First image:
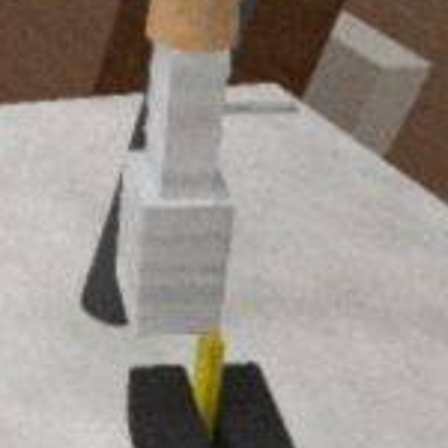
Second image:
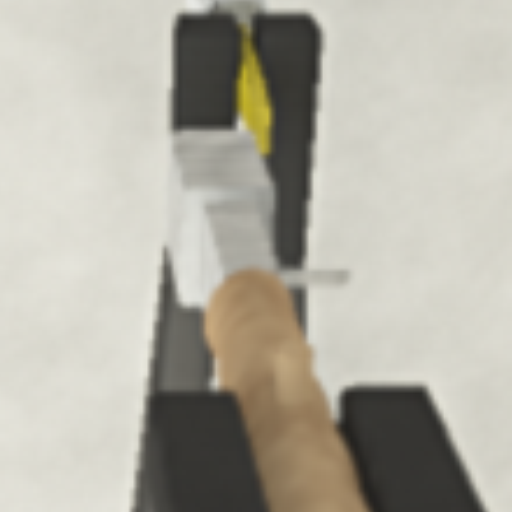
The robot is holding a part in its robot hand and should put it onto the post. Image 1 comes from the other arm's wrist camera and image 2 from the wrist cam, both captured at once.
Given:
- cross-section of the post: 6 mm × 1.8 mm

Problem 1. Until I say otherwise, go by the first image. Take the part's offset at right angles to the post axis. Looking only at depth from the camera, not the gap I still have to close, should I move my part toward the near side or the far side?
Toward the far side.

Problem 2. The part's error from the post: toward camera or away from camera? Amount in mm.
Toward camera, 4 mm.

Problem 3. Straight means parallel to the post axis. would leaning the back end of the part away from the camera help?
no

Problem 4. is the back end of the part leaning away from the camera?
yes

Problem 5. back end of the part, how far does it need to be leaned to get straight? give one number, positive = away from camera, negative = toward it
-6°

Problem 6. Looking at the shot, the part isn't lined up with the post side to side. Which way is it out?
Left

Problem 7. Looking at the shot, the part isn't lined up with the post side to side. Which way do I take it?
Right
